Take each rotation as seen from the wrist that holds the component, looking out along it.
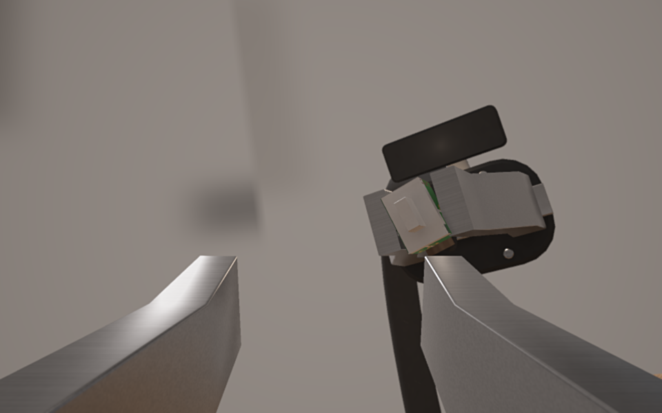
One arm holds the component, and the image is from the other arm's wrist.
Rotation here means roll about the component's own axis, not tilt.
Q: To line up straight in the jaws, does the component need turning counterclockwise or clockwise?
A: counterclockwise
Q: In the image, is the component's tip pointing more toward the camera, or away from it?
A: toward
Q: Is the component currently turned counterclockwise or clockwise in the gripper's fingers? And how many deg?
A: 12° clockwise
